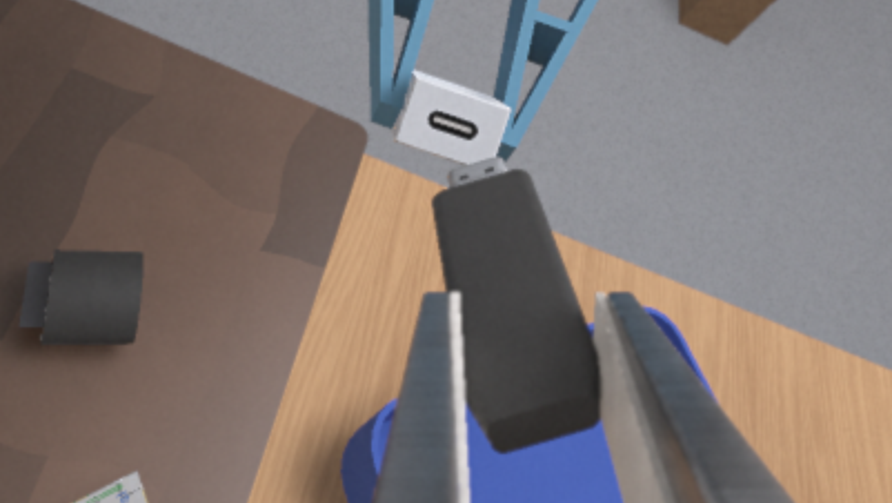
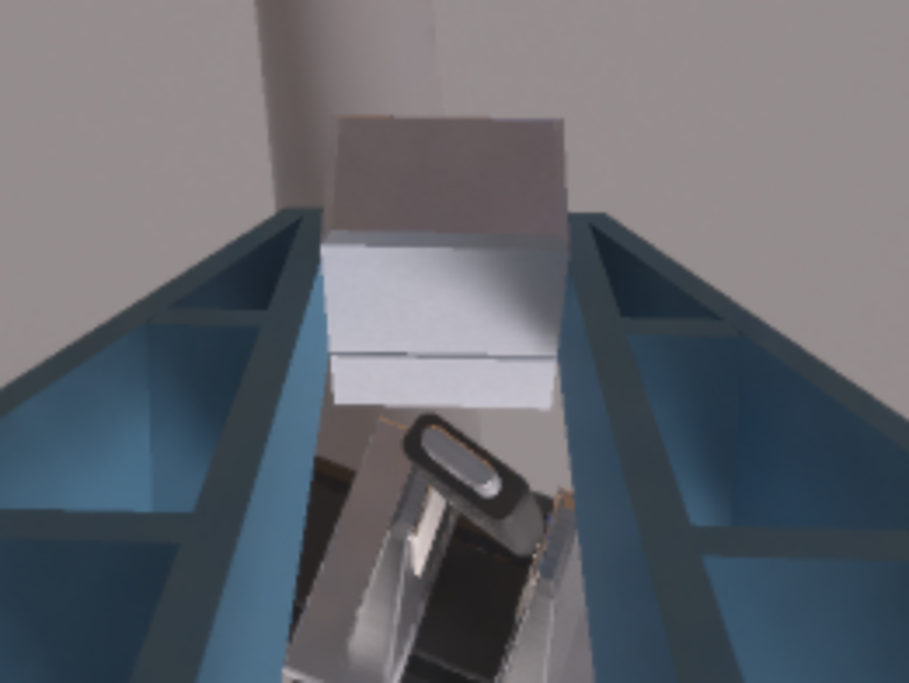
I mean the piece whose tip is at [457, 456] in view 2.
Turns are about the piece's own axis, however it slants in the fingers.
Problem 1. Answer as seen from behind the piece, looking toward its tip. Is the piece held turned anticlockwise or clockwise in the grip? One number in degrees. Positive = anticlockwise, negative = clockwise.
15
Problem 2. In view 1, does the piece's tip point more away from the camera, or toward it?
away
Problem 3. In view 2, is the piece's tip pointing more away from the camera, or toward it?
toward
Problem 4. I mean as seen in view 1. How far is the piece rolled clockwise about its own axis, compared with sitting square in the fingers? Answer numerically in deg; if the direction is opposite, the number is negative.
-15
